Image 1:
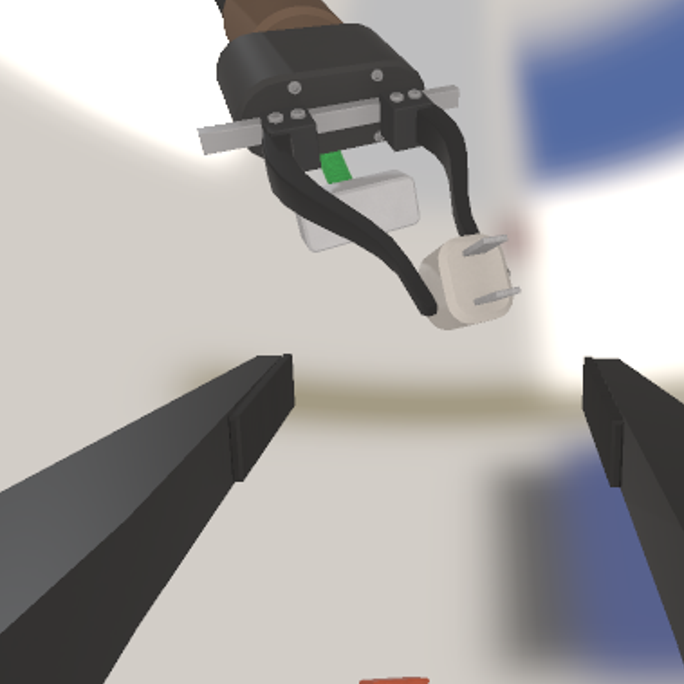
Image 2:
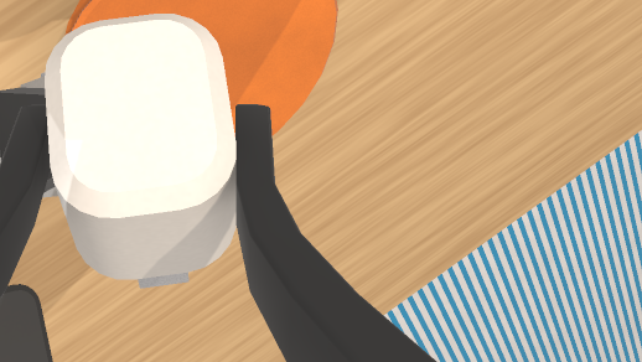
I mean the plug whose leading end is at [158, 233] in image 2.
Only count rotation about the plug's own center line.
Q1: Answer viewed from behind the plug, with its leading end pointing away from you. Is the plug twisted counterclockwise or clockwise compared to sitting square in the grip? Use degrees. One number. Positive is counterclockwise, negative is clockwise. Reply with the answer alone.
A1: 8

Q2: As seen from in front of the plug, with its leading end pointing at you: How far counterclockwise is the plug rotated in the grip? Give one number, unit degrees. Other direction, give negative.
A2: -8

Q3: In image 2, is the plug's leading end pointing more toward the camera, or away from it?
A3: Away

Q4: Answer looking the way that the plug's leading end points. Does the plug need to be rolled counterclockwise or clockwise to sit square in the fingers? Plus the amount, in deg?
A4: 8 degrees clockwise
